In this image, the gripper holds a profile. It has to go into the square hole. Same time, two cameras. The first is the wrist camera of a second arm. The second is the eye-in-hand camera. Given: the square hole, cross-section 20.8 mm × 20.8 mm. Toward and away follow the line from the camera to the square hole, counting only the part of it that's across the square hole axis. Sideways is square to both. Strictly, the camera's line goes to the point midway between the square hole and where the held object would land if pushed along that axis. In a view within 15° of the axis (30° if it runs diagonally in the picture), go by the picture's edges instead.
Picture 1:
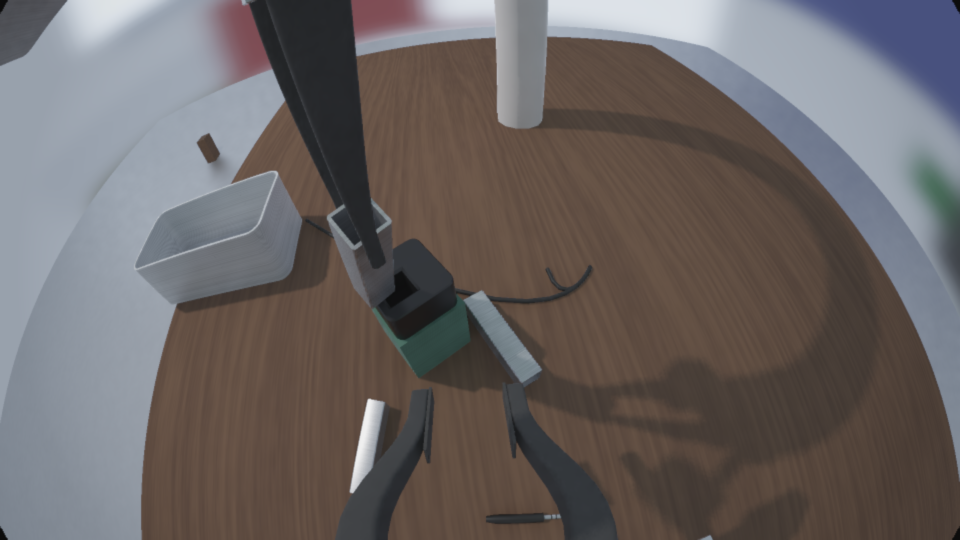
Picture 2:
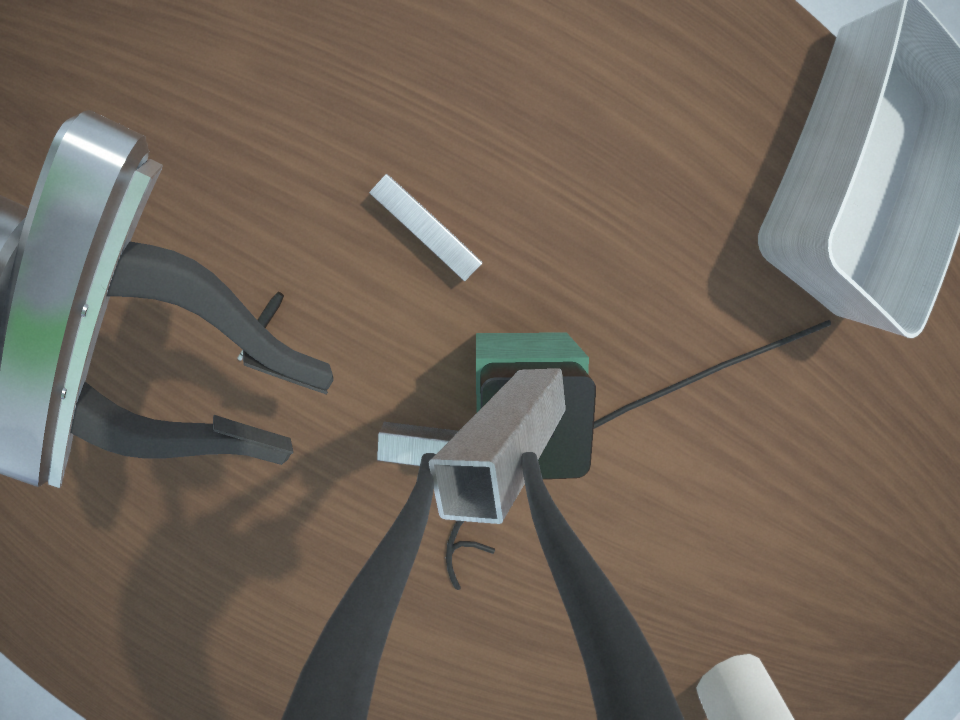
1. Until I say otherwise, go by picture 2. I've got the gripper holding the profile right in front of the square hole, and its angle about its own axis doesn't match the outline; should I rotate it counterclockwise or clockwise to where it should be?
Rotate it 8° clockwise.
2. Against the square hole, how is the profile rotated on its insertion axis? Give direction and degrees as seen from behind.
Anticlockwise 8°
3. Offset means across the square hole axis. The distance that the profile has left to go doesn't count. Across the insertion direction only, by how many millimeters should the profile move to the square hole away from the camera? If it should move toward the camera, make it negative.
+10.2 mm
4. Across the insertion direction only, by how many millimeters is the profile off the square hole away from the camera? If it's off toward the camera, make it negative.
-10.2 mm
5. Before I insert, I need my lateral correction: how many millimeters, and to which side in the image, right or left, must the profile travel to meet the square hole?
8.7 mm, left
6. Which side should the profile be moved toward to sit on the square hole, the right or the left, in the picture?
left
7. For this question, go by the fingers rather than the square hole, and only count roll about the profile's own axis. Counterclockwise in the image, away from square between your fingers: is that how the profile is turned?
Yes
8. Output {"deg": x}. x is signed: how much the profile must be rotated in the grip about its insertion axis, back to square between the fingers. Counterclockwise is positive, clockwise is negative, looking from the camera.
{"deg": -8}
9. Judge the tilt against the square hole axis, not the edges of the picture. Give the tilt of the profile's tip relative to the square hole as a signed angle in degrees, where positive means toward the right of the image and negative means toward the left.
+20°
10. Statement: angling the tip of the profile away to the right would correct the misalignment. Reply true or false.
false
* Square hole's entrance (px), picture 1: (395, 287)
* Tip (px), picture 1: (374, 288)
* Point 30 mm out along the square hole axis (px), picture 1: (383, 257)
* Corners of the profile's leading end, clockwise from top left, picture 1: (352, 286), (376, 267), (395, 289), (372, 309)
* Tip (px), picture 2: (541, 391)
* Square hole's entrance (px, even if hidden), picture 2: (528, 414)
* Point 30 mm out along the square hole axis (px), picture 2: (535, 440)
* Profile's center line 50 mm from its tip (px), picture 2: (506, 437)
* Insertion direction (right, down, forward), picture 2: [0.00, -0.25, 0.97]
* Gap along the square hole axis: 4.7 mm
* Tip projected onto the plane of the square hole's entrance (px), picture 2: (540, 387)
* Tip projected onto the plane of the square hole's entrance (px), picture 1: (376, 292)
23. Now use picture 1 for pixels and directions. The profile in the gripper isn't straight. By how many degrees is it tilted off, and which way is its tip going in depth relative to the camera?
20°, tip away from the camera
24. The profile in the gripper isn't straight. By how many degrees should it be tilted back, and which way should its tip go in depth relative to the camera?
20°, tip toward the camera
